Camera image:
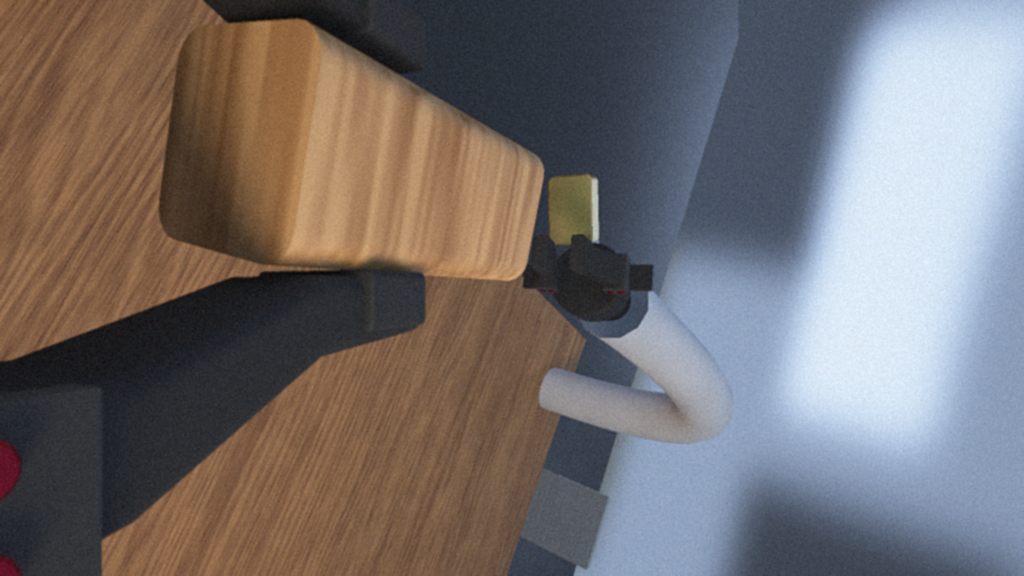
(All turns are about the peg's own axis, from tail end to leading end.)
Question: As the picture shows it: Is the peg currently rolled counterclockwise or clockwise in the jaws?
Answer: Clockwise
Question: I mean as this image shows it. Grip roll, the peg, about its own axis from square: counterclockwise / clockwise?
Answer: Clockwise
